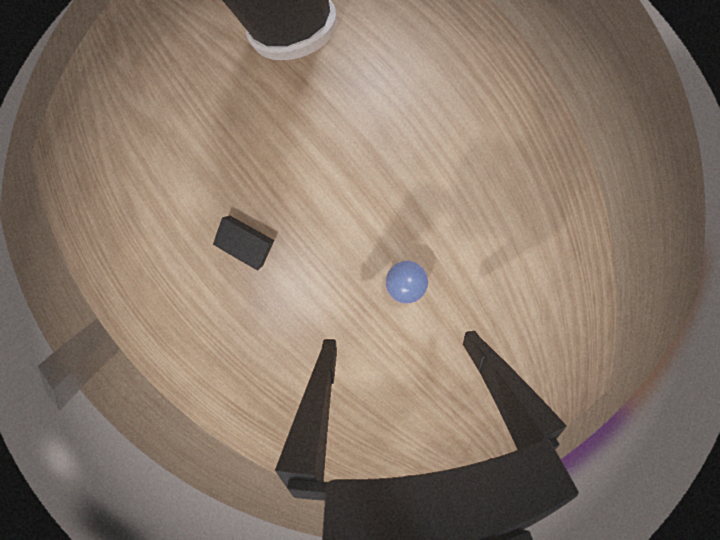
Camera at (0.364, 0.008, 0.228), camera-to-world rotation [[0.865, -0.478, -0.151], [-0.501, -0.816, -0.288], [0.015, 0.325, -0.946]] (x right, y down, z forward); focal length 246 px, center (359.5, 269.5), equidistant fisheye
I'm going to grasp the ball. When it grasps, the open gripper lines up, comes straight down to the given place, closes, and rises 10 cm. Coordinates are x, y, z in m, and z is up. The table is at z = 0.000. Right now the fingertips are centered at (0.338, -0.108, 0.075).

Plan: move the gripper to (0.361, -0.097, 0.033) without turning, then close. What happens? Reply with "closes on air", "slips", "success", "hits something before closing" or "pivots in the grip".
slips

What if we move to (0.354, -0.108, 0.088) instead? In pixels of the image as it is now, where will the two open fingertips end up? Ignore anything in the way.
(354, 348) and (486, 337)

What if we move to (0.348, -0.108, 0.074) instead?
(348, 340) and (474, 331)

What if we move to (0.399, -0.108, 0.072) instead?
(407, 308) and (521, 300)
